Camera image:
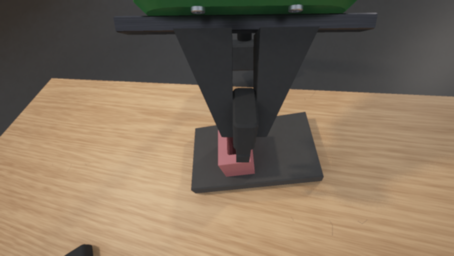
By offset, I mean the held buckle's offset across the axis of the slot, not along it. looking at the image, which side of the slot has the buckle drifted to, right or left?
right
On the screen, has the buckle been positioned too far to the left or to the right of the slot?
It has been positioned too far to the right.
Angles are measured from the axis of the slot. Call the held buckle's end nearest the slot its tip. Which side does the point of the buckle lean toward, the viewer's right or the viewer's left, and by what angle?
The viewer's left, 11°
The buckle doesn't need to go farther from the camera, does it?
Yes, it does.
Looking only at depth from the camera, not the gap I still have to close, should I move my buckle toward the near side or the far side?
Toward the far side.
